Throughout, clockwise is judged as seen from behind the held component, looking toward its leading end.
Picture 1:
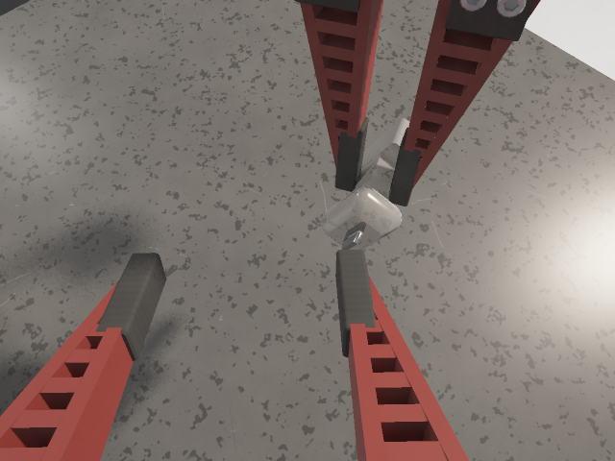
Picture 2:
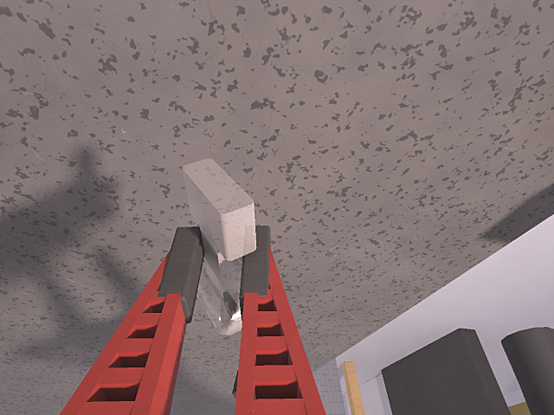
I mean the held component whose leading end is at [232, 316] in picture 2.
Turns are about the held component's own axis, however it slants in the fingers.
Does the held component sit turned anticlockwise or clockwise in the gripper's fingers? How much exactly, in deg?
anticlockwise, 32°
